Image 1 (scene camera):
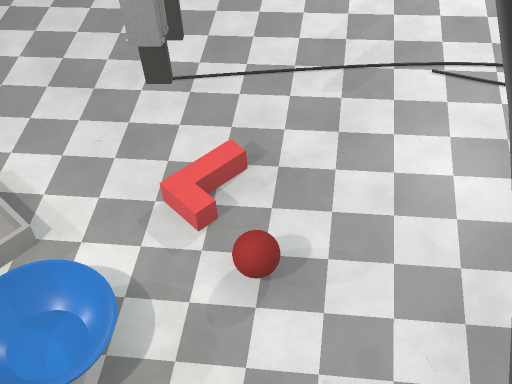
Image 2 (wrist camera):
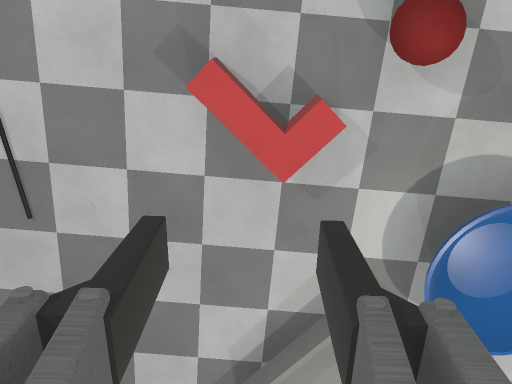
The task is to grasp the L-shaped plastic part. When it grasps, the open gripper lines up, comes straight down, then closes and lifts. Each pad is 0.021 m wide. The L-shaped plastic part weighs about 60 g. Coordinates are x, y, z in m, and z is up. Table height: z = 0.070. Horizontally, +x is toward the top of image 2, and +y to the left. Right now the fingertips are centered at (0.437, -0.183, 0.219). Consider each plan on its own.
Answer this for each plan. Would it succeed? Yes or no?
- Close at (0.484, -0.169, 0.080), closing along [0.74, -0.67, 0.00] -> Yes
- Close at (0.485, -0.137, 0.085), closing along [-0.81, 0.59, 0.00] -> No
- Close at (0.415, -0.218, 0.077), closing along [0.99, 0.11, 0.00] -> No
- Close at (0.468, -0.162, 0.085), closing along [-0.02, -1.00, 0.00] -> No
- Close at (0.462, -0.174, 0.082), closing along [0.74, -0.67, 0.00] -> Yes
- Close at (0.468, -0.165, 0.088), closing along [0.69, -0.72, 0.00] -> Yes
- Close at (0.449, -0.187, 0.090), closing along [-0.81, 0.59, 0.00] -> Yes
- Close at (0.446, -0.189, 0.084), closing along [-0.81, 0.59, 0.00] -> Yes
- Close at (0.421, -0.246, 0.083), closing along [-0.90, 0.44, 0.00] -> No
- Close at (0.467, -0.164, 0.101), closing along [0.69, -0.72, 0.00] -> No
